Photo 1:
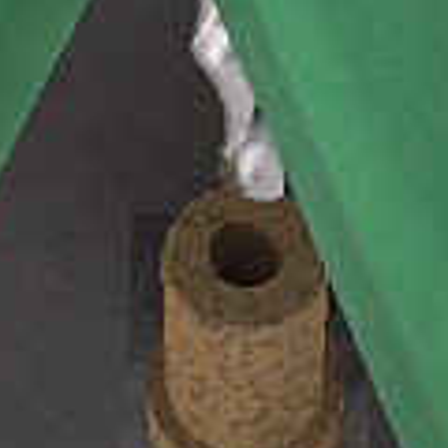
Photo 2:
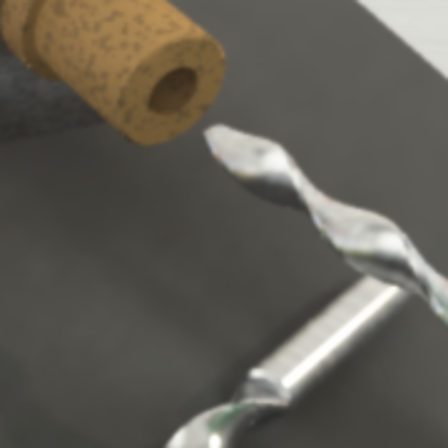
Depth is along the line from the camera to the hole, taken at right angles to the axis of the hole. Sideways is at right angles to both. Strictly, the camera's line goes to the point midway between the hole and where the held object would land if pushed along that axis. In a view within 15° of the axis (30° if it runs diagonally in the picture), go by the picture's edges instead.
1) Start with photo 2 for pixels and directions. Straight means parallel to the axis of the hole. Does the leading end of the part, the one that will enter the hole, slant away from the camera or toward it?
toward

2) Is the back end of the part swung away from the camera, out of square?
Yes

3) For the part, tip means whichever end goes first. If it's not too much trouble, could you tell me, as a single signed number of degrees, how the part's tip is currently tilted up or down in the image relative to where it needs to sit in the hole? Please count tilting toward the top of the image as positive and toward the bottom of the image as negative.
-5°
